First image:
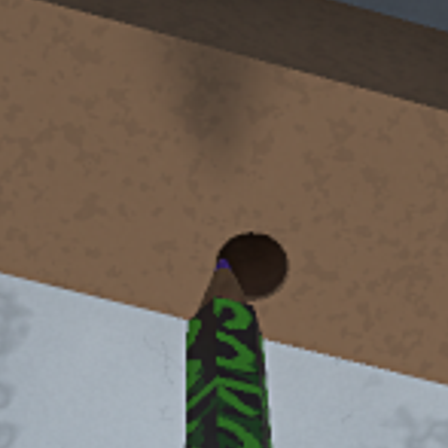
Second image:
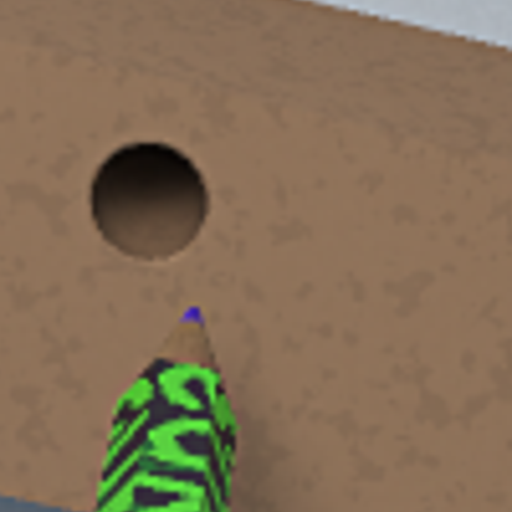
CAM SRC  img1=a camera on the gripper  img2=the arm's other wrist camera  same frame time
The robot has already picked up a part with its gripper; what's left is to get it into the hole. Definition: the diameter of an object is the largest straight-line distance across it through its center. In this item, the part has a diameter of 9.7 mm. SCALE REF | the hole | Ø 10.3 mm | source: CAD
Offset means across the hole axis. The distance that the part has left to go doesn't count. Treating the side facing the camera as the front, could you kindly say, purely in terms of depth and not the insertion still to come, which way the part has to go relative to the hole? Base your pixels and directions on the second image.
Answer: Toward the front
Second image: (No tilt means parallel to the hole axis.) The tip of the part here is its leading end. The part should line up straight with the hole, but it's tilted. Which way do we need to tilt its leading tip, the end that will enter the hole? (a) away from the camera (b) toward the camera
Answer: a
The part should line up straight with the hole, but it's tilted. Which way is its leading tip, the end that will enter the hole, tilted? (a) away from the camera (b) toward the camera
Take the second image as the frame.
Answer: b
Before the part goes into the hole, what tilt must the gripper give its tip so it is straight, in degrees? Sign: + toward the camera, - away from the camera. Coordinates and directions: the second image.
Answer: -3°
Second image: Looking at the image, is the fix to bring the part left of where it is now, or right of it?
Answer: The fix is to bring it left.
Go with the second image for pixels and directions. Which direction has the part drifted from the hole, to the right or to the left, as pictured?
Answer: It has drifted to the right.
